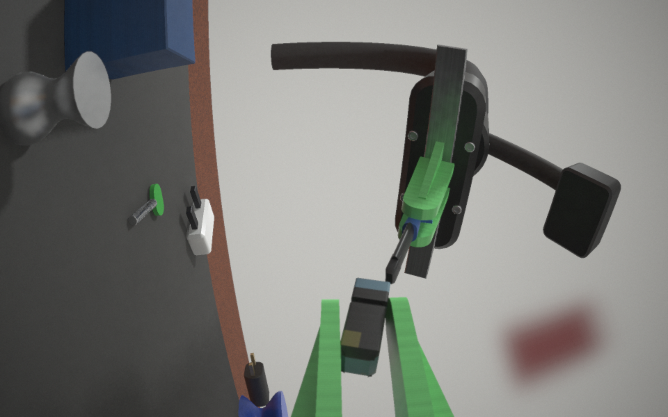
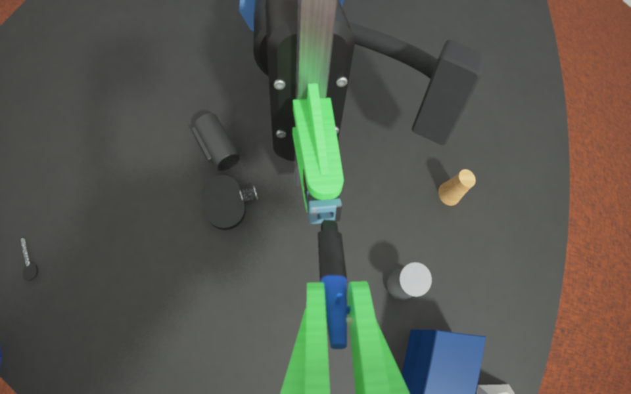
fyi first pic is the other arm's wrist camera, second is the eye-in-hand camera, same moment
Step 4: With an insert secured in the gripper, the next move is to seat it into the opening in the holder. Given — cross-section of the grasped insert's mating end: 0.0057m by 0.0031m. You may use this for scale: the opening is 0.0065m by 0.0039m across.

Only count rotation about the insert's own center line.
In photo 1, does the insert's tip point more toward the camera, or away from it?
toward
